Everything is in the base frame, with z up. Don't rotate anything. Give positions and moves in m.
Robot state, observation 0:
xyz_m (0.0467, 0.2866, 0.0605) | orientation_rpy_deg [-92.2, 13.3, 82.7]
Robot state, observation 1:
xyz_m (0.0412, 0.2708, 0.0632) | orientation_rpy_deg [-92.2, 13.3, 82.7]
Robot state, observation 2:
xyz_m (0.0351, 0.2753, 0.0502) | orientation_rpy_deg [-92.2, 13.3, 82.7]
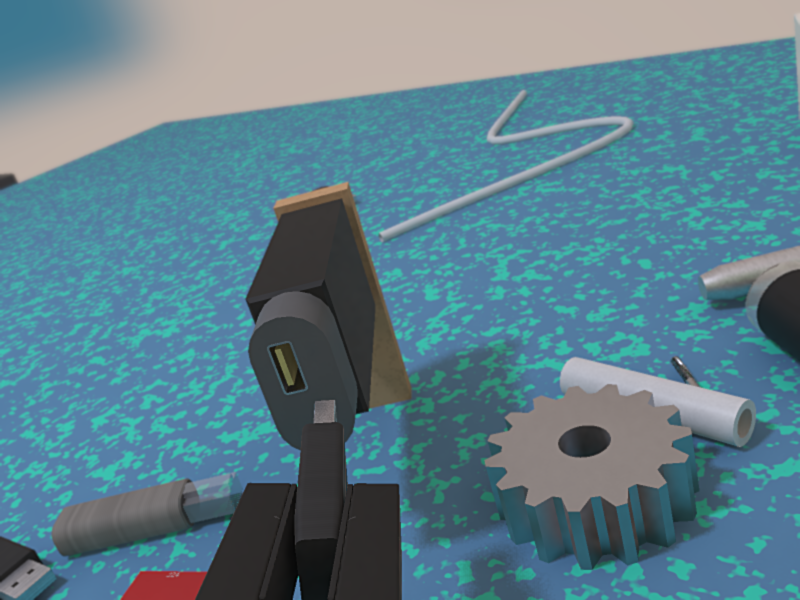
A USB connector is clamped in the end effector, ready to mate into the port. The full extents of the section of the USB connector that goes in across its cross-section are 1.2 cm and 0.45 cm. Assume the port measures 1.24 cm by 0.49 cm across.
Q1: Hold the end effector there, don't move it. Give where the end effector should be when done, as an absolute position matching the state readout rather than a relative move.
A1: (0.0351, 0.2753, 0.0502)
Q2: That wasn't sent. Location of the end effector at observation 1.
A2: (0.0412, 0.2708, 0.0632)
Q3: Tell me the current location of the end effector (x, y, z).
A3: (0.0351, 0.2753, 0.0502)
